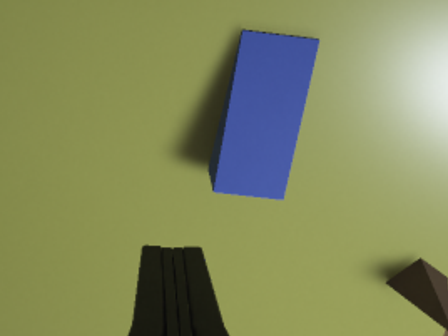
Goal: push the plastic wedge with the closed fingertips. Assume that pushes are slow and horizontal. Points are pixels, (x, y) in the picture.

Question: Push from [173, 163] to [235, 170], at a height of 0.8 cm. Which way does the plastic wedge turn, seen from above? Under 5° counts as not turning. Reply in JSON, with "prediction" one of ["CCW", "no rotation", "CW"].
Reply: {"prediction": "CCW"}
